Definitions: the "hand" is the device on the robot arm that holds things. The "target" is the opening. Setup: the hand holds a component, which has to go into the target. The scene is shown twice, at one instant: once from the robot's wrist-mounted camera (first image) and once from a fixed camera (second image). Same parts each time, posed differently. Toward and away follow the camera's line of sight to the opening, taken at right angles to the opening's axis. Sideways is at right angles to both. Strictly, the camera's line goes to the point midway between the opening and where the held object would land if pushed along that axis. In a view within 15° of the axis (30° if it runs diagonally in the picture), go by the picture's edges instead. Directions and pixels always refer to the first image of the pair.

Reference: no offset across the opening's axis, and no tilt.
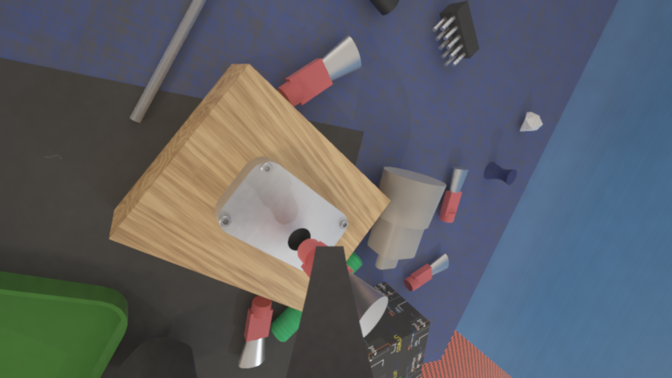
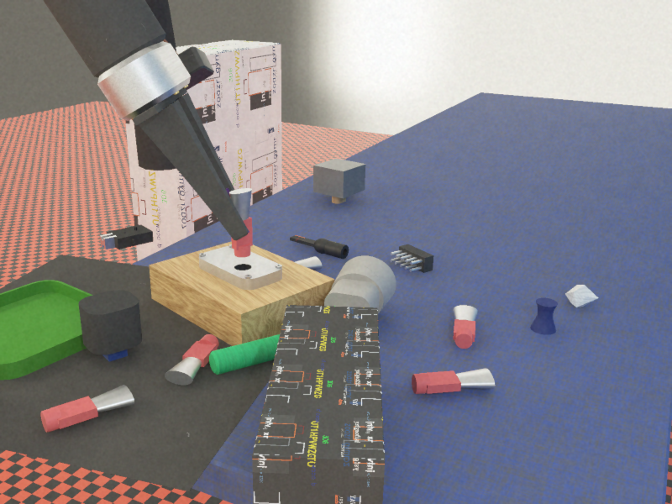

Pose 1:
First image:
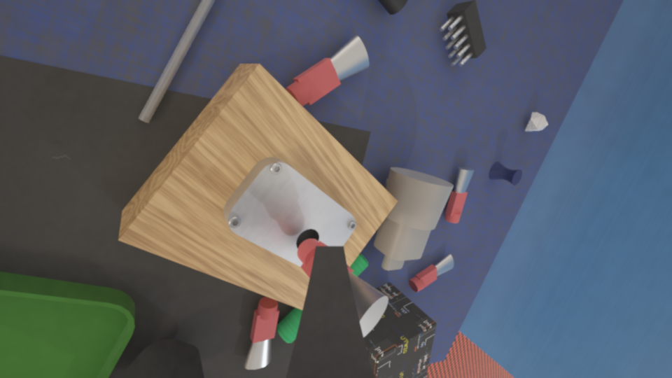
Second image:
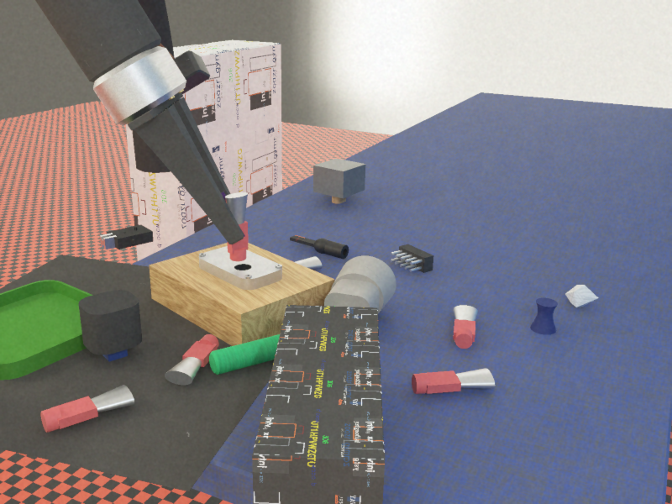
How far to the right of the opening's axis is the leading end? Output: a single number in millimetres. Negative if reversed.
-3.4
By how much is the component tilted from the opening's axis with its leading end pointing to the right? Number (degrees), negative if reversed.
0
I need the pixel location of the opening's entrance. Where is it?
[307, 240]
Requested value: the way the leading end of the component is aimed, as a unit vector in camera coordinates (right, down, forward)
[-0.51, -0.32, 0.80]
